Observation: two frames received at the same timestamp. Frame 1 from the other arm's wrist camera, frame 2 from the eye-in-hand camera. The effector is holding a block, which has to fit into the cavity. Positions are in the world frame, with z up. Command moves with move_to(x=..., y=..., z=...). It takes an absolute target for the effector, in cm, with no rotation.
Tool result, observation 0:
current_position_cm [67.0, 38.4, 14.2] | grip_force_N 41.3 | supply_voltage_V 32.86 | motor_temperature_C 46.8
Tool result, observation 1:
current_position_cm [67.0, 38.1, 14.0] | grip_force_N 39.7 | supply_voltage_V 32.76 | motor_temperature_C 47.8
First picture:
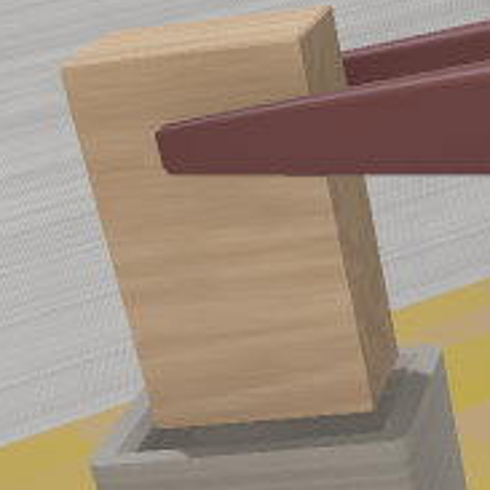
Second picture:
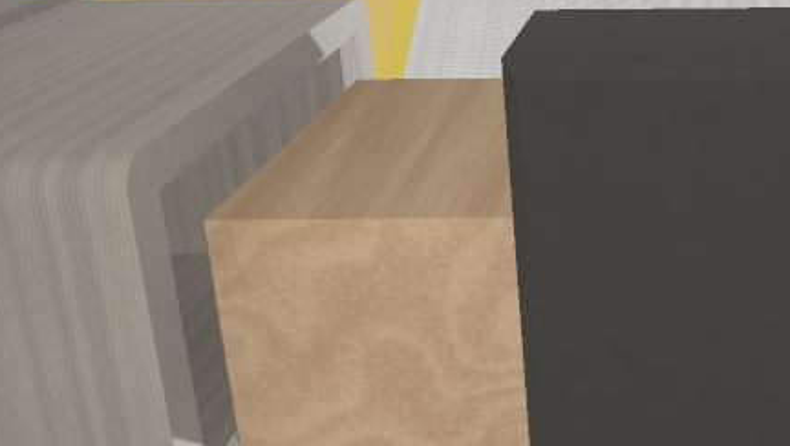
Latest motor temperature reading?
47.8 C
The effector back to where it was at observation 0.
move_to(x=67.0, y=38.4, z=14.2)
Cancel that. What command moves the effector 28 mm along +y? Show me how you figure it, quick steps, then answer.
Now at [67.0, 38.1, 14.0]
Move by [0.0, 2.8, 0.0]
x: 67.0 + 0.0 = 67.0
y: 38.1 + 2.8 = 40.9
z: 14.0 + 0.0 = 14.0
Final answer: move_to(x=67.0, y=40.9, z=14.0)
